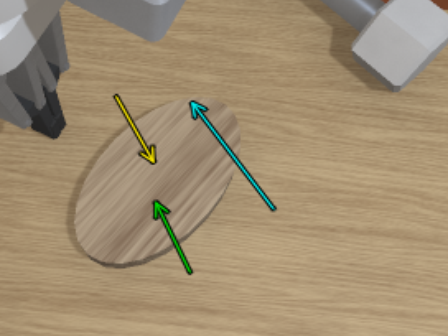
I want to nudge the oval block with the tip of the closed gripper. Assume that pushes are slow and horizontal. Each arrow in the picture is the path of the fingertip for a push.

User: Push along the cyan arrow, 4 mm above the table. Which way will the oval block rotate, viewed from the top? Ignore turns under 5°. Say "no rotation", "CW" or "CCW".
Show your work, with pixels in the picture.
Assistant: The push goes from (273, 208) to (192, 102).
In the picture, it goes mostly up.
The center of mass is at (160, 179).
The push's line passes right of the center of mass.
Pushing up, right of the center of mass, turns it counterclockwise.
Answer: CCW
